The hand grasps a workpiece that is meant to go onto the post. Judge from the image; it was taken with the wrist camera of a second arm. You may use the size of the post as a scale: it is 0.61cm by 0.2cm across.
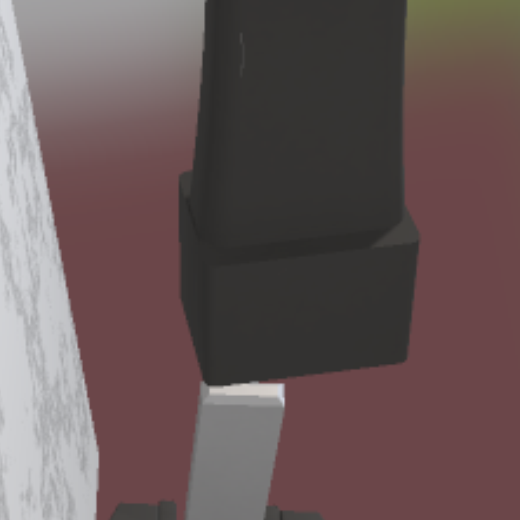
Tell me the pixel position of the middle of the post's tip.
(243, 389)
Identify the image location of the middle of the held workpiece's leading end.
(290, 327)
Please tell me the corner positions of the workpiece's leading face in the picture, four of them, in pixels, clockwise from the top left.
(178, 292), (368, 268), (410, 365), (205, 392)
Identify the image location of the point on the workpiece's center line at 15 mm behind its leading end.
(298, 151)
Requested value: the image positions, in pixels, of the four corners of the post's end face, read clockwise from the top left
(208, 382), (277, 385), (278, 396), (209, 394)
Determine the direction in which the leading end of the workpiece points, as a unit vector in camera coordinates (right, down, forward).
[0.05, 0.83, 0.56]
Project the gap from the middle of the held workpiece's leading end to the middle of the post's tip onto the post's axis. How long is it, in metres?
0.0125 m
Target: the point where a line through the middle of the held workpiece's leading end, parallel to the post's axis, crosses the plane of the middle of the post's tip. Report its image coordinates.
(271, 434)
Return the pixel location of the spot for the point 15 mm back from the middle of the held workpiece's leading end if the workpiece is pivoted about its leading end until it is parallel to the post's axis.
(317, 174)
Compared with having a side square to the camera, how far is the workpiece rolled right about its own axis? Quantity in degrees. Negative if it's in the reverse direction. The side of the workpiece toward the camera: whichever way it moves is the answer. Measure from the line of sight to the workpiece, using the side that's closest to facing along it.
16
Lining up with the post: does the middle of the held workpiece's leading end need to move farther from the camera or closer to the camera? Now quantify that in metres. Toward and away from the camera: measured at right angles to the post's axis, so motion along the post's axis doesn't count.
0.0034 m farther
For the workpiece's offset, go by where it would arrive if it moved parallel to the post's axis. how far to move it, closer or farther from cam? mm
farther, 3.4 mm
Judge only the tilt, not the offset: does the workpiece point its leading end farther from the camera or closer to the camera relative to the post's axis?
closer
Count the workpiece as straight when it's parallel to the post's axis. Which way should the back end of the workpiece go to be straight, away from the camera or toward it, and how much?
Toward the camera, 7 degrees.
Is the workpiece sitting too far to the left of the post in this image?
No
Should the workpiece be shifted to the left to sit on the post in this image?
Yes
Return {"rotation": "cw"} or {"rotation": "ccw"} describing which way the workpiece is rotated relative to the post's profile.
{"rotation": "ccw"}
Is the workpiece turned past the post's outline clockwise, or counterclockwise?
counterclockwise
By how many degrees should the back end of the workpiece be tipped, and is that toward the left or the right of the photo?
5°, toward the right.
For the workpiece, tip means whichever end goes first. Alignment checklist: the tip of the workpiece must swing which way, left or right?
left
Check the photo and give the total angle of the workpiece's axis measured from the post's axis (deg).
9
